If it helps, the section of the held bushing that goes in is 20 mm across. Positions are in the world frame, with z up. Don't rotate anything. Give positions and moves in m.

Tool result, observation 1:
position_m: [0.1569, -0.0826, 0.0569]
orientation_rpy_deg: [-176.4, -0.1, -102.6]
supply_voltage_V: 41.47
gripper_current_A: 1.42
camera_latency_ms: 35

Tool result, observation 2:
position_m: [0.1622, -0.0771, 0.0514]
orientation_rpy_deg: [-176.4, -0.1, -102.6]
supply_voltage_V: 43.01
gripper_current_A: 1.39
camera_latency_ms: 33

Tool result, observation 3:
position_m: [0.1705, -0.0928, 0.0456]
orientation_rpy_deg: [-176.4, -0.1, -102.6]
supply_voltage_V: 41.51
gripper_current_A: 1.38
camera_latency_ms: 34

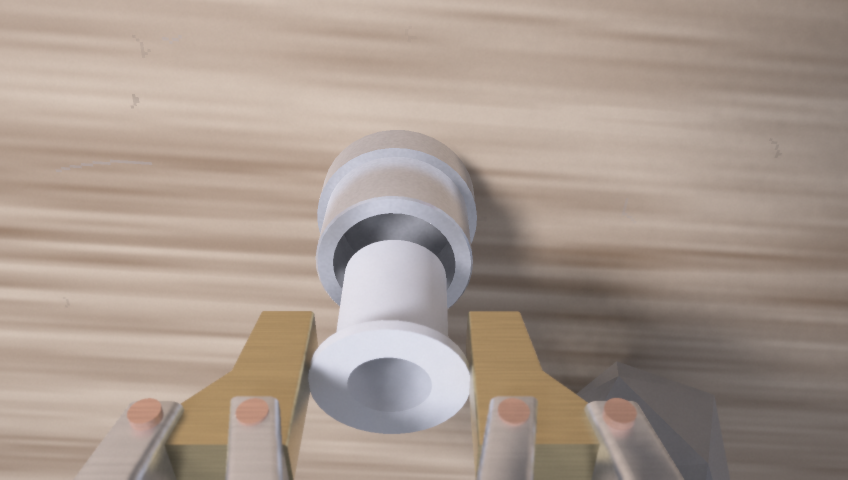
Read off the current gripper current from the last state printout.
1.38 A
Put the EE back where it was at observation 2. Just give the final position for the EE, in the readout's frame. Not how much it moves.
[0.1622, -0.0771, 0.0514]
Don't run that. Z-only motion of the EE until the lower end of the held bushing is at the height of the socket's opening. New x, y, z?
[0.1705, -0.0928, 0.0431]
